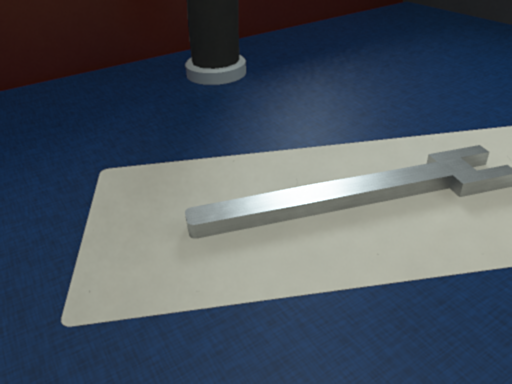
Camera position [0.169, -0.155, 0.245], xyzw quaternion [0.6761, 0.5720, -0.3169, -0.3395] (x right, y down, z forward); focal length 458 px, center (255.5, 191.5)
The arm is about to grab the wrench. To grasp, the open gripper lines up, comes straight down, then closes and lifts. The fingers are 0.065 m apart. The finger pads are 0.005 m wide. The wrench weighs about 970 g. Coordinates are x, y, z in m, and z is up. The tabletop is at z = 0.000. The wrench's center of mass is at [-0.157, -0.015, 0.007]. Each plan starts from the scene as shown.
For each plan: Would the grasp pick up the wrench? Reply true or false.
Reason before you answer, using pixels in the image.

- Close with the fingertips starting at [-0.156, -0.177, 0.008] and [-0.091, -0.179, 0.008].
Open fingertips: [187, 210] and [187, 261]
Their height above the table: 0.008 m
Way in: clear.
The fingers overlap it by 0.007 m from their tips.
They meet a corner or a slope.
That's too steep for friction to hold.
Answer: false

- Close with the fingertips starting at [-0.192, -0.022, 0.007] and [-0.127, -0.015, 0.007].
Open fingertips: [347, 170] and [378, 209]
Their height above the table: 0.007 m
Way in: clear.
The fingers overlap it by 0.008 m from their tips.
Width at the pads: 0.024 m
Once gripped, the pads press on it head-on.
Weight: about 970 g
Center of mass: [366, 189], 0.003 m horizontally from the middle of where it's gripped
The pads can hold that.
Answer: true

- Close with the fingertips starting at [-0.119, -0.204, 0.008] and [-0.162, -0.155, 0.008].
Open fingertips: [154, 242] and [211, 204]
Their height above the table: 0.008 m
Way in: clear.
The fingers overlap it by 0.007 m from their tips.
They only catch its edge, so the first finger pushes it aside.
Answer: false

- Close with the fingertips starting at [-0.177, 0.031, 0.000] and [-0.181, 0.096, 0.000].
Open fingertips: [405, 178] and [466, 168]
Their height above the table: 0.000 m
Way in: a finger hits the wrench at [468, 155].
Answer: false

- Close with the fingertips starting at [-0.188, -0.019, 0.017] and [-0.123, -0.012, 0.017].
Open fingertips: [352, 163] and [384, 201]
Their height above the table: 0.017 m
Way in: clear.
Between the pads: nothing. They close 0.002 m short of it.
Answer: false
